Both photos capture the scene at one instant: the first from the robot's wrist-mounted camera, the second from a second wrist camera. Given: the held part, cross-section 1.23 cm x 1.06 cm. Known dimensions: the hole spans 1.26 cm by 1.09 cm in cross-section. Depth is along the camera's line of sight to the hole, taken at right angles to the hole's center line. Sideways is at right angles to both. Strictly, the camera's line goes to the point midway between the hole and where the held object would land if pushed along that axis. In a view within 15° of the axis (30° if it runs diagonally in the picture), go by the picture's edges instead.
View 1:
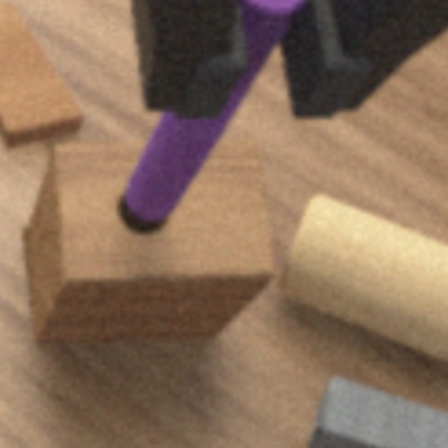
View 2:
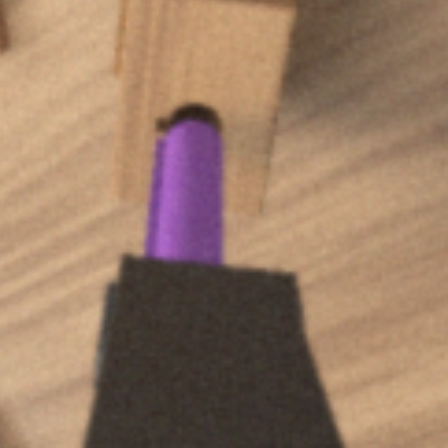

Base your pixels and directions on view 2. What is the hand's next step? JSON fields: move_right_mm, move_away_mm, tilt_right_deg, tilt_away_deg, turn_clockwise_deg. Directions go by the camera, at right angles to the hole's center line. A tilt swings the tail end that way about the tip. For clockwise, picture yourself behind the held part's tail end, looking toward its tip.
{"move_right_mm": 0.0, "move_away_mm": 0.0, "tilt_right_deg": 0, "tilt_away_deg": 0, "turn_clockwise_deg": 0}
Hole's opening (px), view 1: (144, 209)
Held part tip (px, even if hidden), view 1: (151, 196)
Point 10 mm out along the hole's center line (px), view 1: (154, 189)
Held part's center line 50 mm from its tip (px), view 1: (219, 75)
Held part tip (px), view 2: (194, 146)
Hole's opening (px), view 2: (195, 129)
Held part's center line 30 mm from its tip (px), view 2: (190, 233)
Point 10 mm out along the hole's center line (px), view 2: (193, 154)
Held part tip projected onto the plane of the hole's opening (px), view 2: (195, 129)
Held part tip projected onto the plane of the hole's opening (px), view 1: (144, 209)
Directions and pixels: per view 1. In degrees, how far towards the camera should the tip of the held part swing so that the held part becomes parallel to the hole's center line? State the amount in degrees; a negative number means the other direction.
0.1
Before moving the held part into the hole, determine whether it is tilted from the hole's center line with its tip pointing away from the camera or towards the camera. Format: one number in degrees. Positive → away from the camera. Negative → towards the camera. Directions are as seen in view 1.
0.1
